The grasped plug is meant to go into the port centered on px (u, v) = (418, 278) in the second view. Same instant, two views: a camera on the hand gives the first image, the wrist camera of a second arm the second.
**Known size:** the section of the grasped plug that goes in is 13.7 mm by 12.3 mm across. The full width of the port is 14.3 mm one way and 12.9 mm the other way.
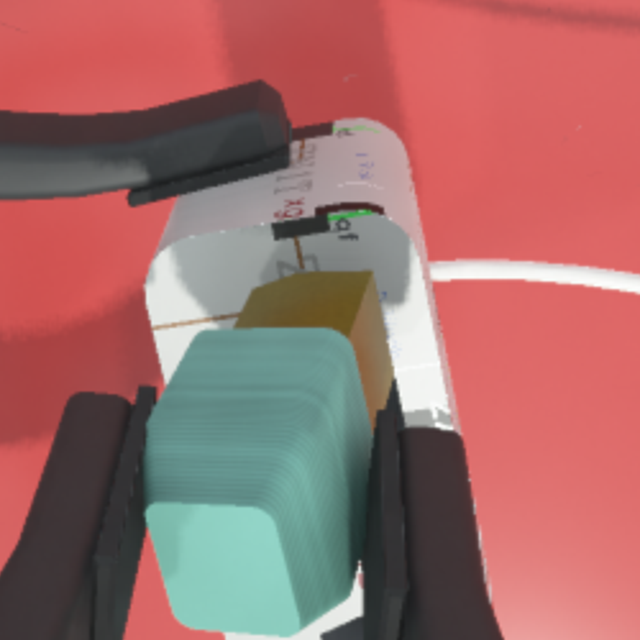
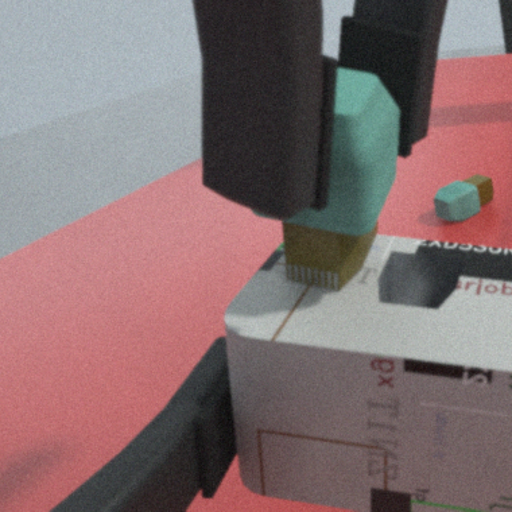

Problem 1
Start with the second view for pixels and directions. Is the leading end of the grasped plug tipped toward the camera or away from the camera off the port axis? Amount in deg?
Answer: away, 15°
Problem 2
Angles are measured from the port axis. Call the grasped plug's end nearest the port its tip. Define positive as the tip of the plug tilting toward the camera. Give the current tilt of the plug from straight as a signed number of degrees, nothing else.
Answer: -15
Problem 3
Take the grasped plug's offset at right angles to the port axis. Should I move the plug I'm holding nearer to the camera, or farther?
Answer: I should move it nearer.
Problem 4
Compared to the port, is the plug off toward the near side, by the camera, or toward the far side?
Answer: Toward the far side, 5 mm.
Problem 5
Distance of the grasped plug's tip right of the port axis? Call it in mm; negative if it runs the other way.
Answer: -14
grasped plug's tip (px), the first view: (322, 321)
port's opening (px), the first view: (342, 440)
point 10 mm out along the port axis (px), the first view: (341, 500)
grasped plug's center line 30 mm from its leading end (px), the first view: (232, 545)
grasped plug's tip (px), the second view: (329, 254)
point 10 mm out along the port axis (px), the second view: (420, 224)
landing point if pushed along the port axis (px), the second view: (329, 265)
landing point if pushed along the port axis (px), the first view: (322, 311)
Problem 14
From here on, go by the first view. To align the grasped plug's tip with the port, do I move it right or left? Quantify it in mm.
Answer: right, 3 mm
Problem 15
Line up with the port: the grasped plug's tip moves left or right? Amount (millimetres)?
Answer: right, 3 mm
